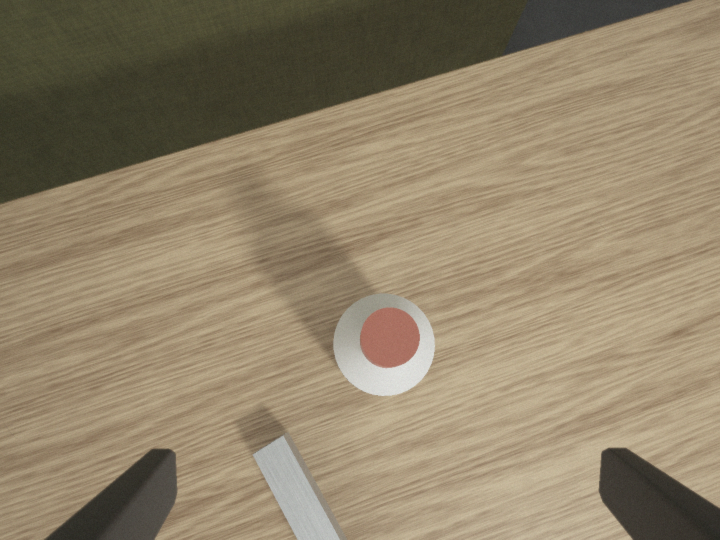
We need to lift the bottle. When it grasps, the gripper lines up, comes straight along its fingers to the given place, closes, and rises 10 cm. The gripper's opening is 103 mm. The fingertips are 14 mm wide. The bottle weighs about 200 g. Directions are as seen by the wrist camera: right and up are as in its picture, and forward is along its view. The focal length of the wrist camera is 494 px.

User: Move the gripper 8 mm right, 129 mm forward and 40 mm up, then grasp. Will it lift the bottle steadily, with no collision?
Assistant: No.
